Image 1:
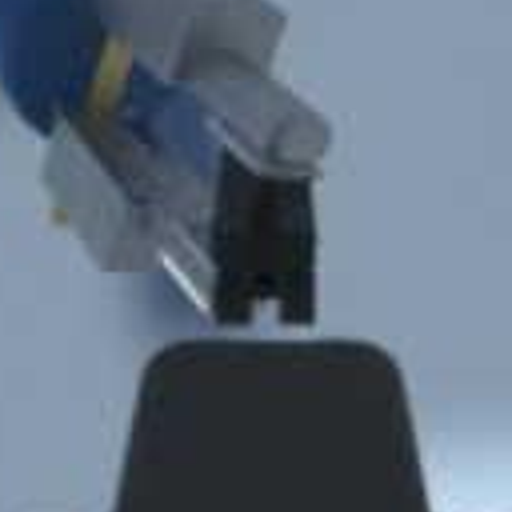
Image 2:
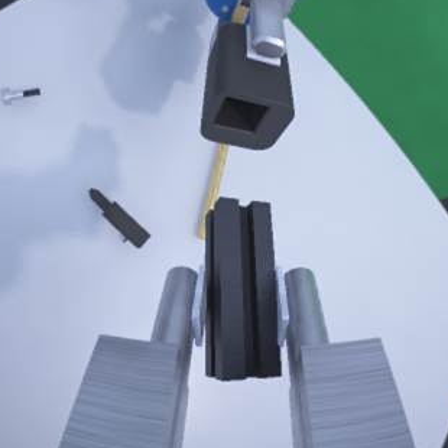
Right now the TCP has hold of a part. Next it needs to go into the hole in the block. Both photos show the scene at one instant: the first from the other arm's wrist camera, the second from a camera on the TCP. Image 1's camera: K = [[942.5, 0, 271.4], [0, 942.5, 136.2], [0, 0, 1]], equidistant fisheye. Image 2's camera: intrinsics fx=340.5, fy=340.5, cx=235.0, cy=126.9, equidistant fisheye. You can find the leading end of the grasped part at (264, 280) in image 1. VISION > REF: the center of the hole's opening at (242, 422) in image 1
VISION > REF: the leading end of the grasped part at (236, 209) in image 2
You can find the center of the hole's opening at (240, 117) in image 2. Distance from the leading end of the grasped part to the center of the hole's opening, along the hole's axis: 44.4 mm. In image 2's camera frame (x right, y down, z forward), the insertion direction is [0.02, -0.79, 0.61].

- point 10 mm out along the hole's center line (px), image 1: (243, 384)
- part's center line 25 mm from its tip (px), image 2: (238, 271)
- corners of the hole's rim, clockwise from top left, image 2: (225, 97), (269, 108), (253, 133), (212, 125)
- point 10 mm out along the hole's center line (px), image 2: (240, 134)
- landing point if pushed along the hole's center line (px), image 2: (238, 120)
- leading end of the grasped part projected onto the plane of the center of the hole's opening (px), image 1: (262, 422)
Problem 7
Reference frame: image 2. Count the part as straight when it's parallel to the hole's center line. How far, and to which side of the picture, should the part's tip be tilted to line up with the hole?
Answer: 3° to the right
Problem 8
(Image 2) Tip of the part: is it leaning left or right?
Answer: Left.
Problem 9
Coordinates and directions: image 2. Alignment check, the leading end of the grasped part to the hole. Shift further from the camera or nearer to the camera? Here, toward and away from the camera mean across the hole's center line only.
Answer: nearer
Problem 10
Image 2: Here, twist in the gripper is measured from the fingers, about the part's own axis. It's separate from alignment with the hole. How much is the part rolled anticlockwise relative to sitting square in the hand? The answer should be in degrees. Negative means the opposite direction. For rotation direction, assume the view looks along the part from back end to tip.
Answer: -20
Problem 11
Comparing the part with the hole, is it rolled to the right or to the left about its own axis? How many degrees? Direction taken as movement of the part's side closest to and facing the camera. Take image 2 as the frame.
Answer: right, 1°
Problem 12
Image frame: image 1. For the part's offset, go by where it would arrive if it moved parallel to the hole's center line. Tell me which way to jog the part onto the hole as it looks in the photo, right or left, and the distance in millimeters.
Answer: Left, 3.0 millimeters
